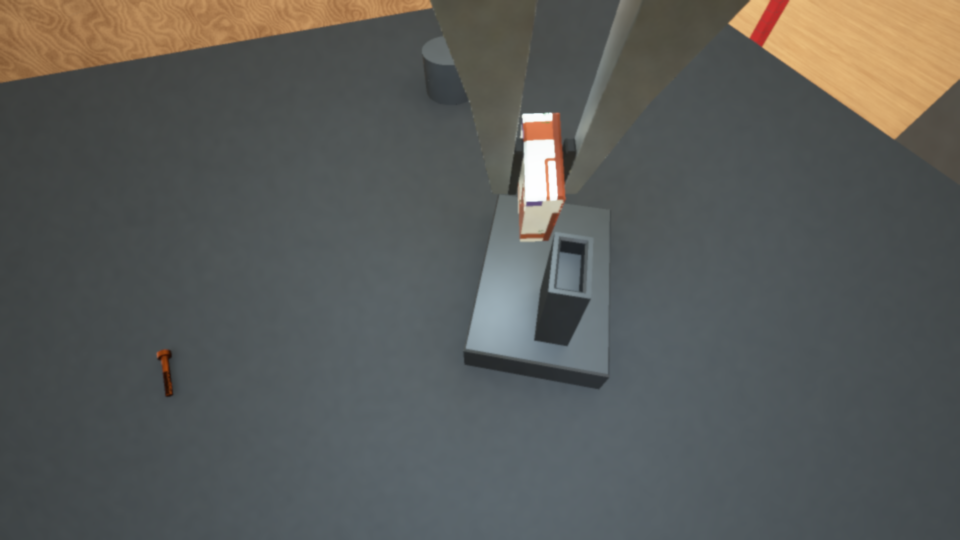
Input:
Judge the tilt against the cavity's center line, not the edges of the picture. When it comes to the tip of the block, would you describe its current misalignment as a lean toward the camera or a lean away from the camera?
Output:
Away

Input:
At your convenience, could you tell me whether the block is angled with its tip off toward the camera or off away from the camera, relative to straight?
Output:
Away

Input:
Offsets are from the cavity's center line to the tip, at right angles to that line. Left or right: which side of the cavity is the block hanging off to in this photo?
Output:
left

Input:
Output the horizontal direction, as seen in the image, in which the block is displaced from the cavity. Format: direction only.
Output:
left

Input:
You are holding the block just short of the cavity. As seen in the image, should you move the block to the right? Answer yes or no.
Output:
Yes

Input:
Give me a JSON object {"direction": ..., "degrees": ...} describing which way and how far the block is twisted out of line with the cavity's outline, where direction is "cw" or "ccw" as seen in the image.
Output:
{"direction": "ccw", "degrees": 11}

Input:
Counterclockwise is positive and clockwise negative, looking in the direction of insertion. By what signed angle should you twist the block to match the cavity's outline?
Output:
-11°

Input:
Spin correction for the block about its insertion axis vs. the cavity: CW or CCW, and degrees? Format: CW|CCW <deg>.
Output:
CW 11

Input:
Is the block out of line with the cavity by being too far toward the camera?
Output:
Yes

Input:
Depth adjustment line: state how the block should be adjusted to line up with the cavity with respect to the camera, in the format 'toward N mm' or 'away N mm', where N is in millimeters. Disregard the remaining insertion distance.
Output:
away 7.1 mm
